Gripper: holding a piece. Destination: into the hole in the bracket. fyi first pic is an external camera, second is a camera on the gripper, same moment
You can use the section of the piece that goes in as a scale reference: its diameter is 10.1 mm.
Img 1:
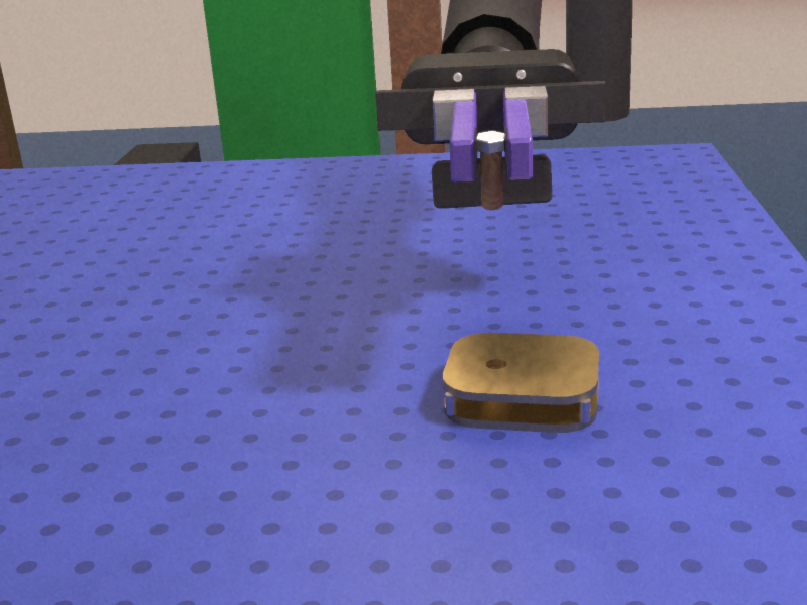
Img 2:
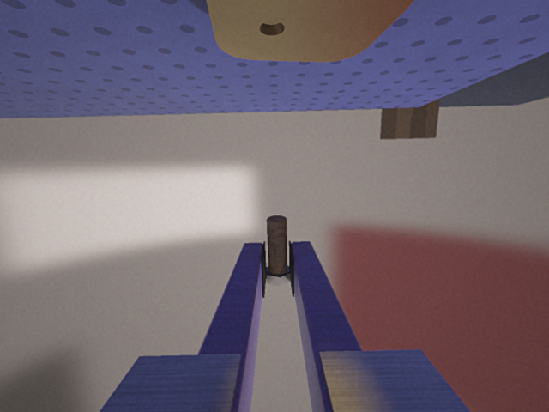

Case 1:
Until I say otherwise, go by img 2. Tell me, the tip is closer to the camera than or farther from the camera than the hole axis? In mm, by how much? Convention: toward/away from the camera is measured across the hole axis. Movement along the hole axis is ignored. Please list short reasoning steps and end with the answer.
Img 2: tip at (276, 218), hole at (272, 28)
Img 1: tip at (492, 206), hole at (496, 364)
Let g be the gap along the axis, d the offset away from img 2's camera, and s the offset to the right in img 2
s ≈ 0.0 mm
In img 2 it looks 72.7 mm out along the axis: 0.89 g + 0.46 d = 72.7
In img 1 it looks 73.3 mm out along the axis: 0.89 g - 0.47 d = 73.3
Solving: g = 82.0 mm, d = -0.6 mm
So: Closer, 0.6 mm
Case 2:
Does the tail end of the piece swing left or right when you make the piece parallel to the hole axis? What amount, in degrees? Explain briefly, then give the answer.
Tip at (276, 218)
30 mm back along its center line: (277, 272)
If it were straight, that would be at (278, 274)
The difference has a component of 0.1 px left
At about 1.92 px/mm, that's 0.1 / 1.92 = 0.1 mm
Its tail end leans asin(0.1 / 30) = 0° that way
So: 0 deg
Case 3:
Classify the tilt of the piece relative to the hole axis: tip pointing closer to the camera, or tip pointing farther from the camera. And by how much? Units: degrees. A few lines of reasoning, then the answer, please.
If it were straight, the piece would be seen about 102° from end-on
It's seen about 108° from end-on
Its tail end leans 108 - 102 = 6° farther from the camera, so its tip points closer to the camera
So: Closer, 6 deg
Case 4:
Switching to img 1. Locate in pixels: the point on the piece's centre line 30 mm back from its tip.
(491, 145)
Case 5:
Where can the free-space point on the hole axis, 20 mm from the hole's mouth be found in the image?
(495, 327)
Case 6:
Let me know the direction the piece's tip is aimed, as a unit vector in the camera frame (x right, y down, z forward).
[0.07, 0.87, 0.49]
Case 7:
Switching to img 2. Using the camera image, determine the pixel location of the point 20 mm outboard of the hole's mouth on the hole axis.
(273, 79)
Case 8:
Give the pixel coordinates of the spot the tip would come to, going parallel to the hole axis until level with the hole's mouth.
(271, 27)
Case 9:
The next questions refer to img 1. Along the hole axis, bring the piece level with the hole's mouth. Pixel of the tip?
(496, 363)
